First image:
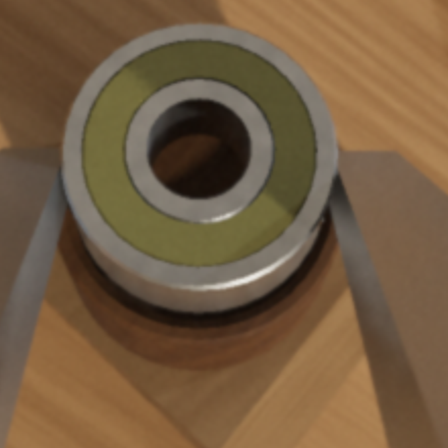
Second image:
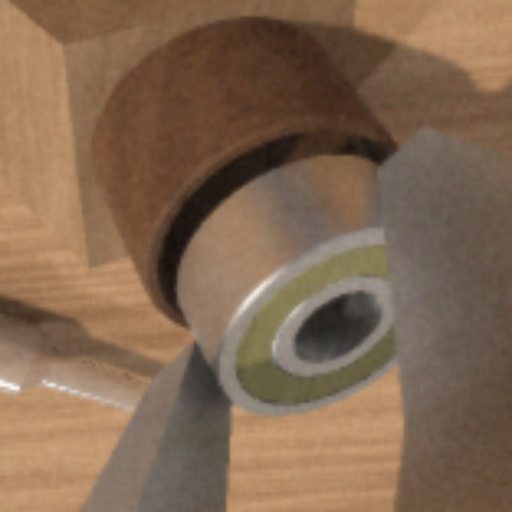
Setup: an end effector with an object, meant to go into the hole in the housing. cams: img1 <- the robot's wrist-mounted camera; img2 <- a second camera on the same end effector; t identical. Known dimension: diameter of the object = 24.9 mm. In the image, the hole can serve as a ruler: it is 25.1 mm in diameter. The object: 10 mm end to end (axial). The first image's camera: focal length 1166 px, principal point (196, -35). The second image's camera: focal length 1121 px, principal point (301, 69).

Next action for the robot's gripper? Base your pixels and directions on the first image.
It's lined up and straight, so guide it straight in.
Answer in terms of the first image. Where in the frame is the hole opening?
(198, 188)
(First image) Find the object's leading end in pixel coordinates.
(198, 181)
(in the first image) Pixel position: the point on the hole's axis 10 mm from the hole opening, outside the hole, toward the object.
(198, 158)
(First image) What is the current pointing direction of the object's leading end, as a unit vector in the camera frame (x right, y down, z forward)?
[0.00, 0.45, 0.89]
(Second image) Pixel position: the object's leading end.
(292, 251)
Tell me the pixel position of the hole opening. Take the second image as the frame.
(282, 233)
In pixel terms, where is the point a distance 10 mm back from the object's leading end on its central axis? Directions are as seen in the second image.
(337, 325)
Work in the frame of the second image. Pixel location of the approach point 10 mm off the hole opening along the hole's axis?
(324, 304)
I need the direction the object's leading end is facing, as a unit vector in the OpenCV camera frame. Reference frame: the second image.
[-0.42, -0.58, 0.70]
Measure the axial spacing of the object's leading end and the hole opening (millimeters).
3 mm
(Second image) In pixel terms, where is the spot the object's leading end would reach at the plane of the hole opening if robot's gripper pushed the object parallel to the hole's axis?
(282, 233)
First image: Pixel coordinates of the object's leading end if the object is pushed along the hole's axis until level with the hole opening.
(198, 188)
